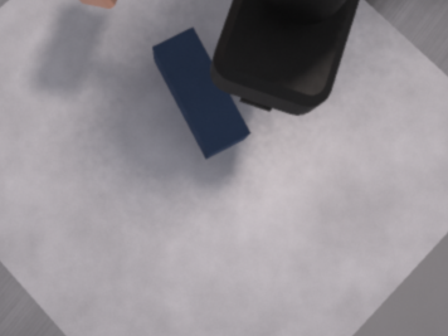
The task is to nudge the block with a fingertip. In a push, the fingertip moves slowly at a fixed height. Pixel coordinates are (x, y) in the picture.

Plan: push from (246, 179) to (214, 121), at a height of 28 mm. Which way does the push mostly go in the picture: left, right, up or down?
up

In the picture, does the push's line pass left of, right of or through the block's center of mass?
Through it

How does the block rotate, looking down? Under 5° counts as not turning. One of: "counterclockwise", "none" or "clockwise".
none
